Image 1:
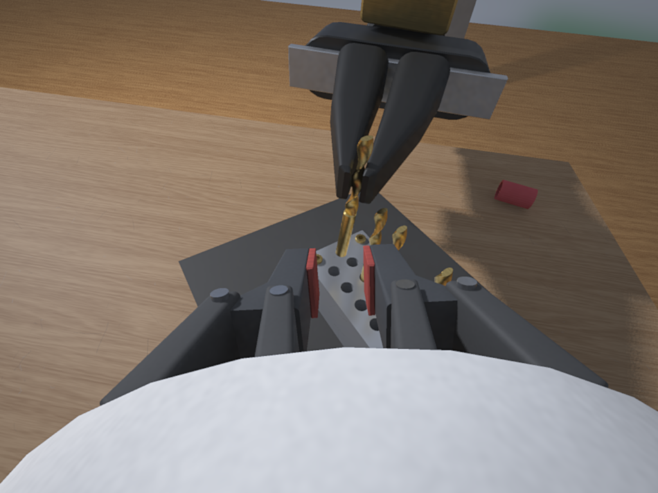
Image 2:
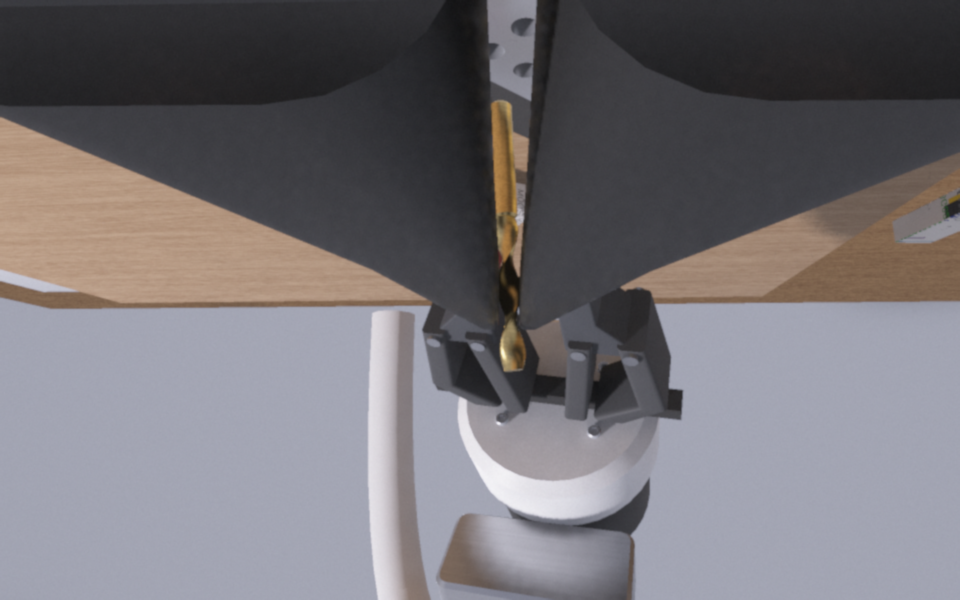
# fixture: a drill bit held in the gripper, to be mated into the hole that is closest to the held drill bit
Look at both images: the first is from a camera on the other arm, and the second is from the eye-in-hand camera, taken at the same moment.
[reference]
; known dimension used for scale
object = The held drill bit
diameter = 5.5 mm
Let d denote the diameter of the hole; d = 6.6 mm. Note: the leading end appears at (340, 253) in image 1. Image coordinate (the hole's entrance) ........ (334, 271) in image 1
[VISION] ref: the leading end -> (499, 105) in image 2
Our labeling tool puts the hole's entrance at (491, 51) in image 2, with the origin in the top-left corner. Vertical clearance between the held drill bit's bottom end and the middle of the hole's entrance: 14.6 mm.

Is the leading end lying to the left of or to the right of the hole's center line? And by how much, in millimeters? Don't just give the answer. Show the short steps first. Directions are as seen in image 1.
Leading end at (340, 253), hole at (334, 271)
Gap along the axis ≈ 14.6 mm
Pushed straight in, it lands at (338, 271)
Its miss has a component of 4.4 px to the right
Scale that way ≈ 1.93 px/mm
Offset = 4.4 / 1.93 = 2.3 mm
So: right, 2.3 mm
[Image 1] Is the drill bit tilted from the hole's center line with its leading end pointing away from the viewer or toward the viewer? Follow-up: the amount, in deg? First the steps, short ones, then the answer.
If it were straight, the drill bit would be seen about 40° from end-on
It's seen about 40° from end-on
Its back end leans 40 - 40 = 0°
So: 0 deg
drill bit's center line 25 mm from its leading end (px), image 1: (349, 216)
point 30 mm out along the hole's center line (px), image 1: (338, 231)
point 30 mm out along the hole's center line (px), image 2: (489, 168)
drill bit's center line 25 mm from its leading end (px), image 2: (505, 206)
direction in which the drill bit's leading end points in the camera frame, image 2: [-0.04, -0.98, 0.21]
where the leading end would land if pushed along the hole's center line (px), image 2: (500, 49)
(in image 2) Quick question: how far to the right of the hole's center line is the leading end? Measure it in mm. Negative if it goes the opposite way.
+2.2
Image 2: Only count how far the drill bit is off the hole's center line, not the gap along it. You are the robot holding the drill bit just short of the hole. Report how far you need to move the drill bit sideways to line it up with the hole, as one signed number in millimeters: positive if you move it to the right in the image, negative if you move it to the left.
-2.2 mm
